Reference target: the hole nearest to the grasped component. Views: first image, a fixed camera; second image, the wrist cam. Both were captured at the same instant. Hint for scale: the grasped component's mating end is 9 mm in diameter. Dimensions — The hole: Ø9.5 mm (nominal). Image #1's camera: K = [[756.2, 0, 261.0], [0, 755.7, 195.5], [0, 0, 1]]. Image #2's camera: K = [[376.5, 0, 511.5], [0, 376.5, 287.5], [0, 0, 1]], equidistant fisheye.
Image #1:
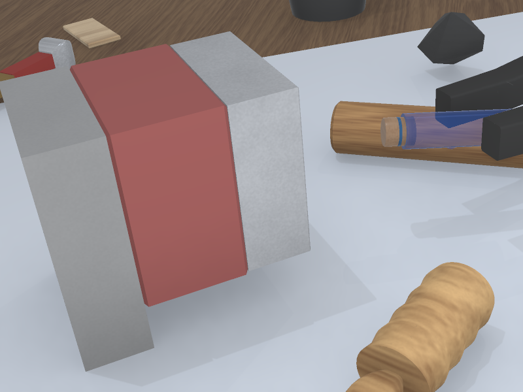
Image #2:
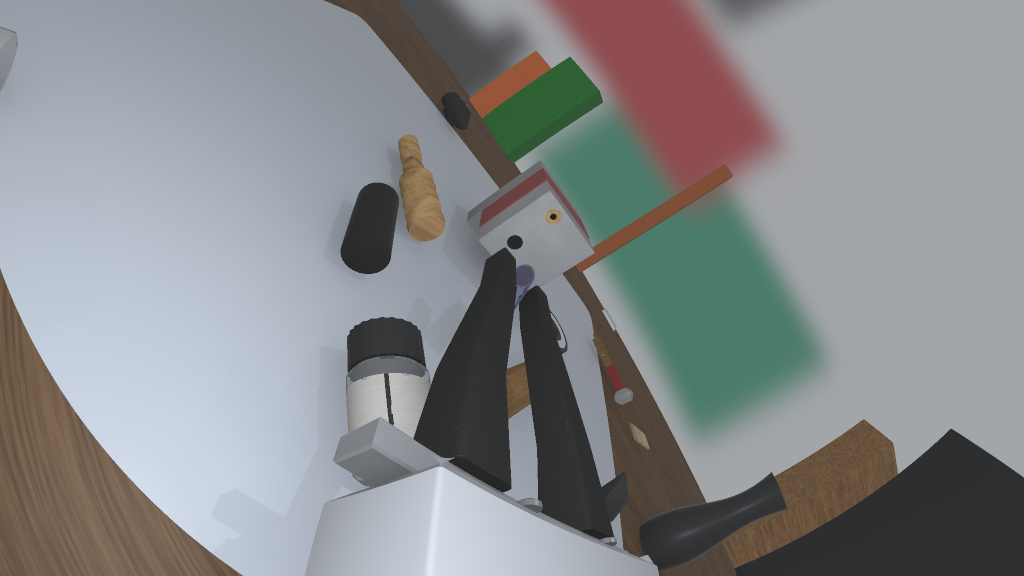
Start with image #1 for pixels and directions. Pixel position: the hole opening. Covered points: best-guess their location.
(286, 179)
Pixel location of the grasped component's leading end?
(383, 132)
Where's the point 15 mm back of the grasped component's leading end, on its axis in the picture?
(431, 130)
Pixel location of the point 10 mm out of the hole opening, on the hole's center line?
(317, 170)
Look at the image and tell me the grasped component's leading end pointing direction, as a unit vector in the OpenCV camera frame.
[-1.00, 0.04, -0.03]
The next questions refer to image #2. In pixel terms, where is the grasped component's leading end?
(526, 272)
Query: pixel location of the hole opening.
(514, 242)
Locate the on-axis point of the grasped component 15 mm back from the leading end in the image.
(519, 281)
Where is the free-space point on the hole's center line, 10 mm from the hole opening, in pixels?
(515, 250)
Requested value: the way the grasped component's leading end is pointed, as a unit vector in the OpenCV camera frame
[0.25, -0.32, 0.91]
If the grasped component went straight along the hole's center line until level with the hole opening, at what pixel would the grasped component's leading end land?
(524, 242)
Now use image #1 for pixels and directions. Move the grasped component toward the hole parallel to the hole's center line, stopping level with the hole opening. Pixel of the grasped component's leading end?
(280, 162)
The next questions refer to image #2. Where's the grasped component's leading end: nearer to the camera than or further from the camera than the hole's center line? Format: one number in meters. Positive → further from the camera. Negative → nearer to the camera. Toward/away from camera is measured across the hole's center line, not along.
+0.0006
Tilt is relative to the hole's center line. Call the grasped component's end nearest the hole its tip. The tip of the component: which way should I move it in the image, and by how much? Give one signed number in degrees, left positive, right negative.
14.2°
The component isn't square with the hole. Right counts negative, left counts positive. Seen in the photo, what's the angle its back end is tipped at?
14.2°
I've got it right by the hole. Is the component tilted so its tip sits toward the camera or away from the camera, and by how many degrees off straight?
Tip away from the camera, 14.4°
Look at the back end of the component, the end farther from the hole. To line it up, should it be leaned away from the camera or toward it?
Away
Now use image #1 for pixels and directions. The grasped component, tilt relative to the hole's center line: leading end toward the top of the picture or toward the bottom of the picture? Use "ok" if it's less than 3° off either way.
up
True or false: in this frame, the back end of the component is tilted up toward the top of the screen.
False
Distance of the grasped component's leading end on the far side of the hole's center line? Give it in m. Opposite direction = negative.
+0.0007
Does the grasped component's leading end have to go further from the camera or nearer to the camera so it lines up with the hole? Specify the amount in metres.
0.0007 m nearer
